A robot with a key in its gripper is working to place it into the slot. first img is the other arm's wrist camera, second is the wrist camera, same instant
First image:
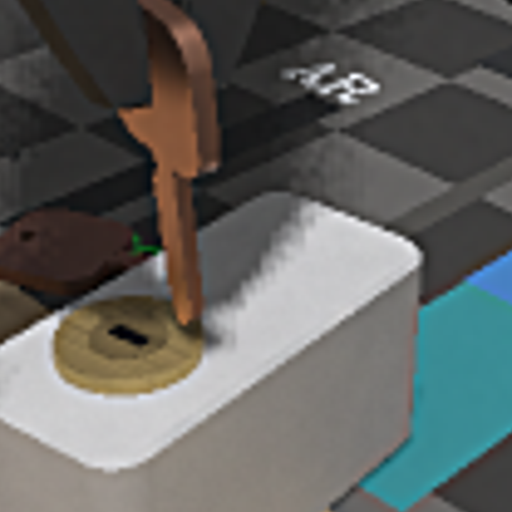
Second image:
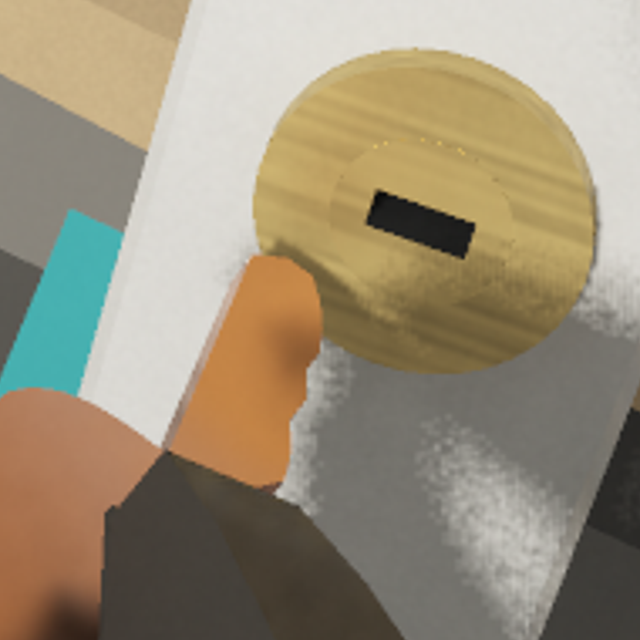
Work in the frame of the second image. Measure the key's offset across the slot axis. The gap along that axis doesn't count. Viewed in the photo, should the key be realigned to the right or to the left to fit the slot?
Right

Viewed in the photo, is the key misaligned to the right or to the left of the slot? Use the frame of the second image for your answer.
Left
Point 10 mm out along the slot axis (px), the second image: (400,297)
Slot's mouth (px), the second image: (420,224)
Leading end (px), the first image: (188,318)
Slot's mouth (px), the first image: (129,336)
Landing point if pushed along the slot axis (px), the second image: (298,257)
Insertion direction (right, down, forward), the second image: [0.22, -0.29, 0.93]
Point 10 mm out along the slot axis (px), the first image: (128,283)
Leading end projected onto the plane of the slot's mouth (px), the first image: (188,335)
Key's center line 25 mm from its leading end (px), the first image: (173,193)

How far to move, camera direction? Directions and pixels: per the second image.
6 mm toward the camera.

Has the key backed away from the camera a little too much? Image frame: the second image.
Yes

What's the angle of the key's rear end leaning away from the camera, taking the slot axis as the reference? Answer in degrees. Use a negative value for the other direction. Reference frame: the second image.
-7.6

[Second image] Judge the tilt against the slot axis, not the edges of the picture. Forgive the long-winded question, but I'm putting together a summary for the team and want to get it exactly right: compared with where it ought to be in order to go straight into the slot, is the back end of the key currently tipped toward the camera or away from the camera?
Toward

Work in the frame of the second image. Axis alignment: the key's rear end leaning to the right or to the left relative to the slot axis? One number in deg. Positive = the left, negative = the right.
-0.3
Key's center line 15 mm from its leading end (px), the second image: (255,374)
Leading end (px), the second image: (289,281)

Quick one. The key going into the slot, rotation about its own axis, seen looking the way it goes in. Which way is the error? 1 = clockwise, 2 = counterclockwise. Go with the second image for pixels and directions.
1
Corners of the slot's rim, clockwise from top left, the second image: (376,188), (477,223), (464,259), (364,224)

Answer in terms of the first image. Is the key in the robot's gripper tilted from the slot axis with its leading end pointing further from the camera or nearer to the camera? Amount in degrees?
5.3° further

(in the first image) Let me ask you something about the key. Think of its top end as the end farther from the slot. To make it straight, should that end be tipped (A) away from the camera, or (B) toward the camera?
A
